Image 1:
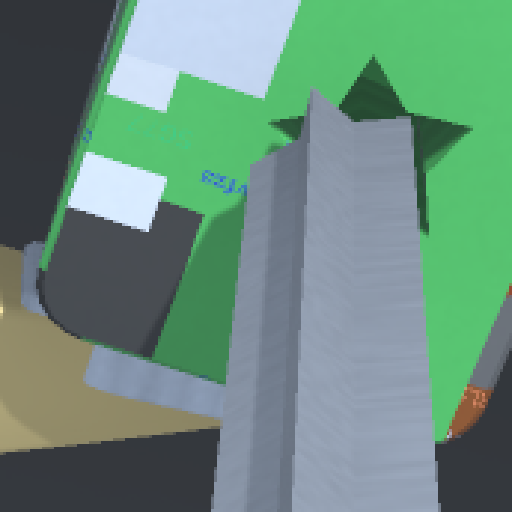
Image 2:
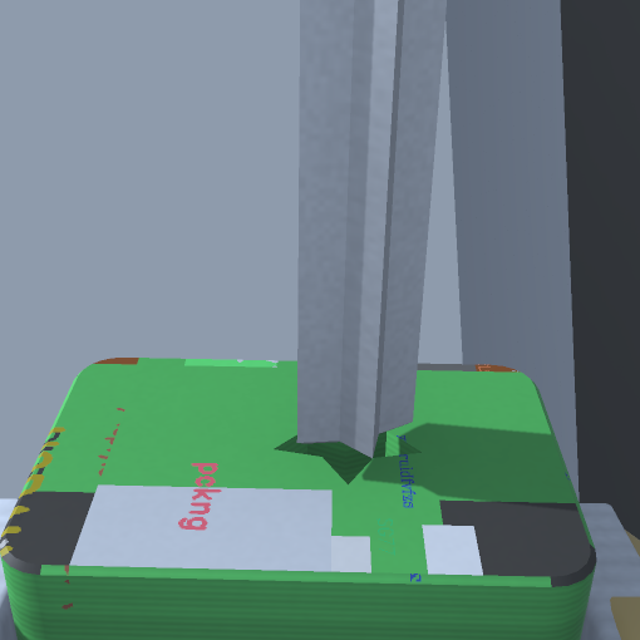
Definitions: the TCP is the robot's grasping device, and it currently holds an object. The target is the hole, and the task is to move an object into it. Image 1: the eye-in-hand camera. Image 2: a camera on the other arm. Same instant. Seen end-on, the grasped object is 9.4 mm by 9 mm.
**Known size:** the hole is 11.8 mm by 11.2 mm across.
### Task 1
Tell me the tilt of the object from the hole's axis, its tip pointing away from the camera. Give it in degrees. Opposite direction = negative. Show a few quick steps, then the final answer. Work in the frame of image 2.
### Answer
If it were straight, the object would be seen about 55° from end-on
It's seen about 55° from end-on
Its rear end leans 55 - 55 = 0°
Final answer: 0
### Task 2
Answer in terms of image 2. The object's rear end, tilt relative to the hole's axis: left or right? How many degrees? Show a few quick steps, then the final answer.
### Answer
Tip at x=348, y=425
30 mm back along its center line: x=364, y=29
If it were straight, that would be at x=362, y=28
The difference has a component of 2.1 px right
At about 16.07 px/mm, that's 2.1 / 16.07 = 0.1 mm
Its rear end leans asin(0.1 / 30) = 0° that way
Final answer: 0°
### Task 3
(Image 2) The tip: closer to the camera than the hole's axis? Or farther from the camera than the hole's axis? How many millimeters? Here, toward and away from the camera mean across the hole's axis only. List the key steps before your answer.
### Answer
Image 2: tip at x=348, y=425, hole at x=347, y=436
Image 1: tip at x=338, y=162, hole at x=369, y=155
Let g be the gap along the axis, d the offset away from image 2's camera, and s the offset to the right in image 2
s ≈ 0.1 mm
In image 2 it looks 0.9 mm out along the axis: 0.82 g + 0.58 d = 0.9
In image 1 it looks -1.8 mm across the axis (right is positive): 0.91 d - 0.41 s = -1.8
Solving: g = 2.5 mm, d = -1.9 mm
Final answer: 1.9 mm closer
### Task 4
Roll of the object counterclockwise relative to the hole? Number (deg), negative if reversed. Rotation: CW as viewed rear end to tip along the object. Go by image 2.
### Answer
19
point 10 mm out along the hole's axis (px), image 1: x=372, y=225
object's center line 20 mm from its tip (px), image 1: x=336, y=318
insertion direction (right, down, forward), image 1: [0.00, -0.37, 0.93]
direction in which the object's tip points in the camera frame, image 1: [0.01, -0.37, 0.93]
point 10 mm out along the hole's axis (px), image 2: x=350, y=328
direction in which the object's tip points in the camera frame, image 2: [-0.01, 0.87, 0.49]
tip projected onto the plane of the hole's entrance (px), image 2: x=348, y=450
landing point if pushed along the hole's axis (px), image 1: x=338, y=146
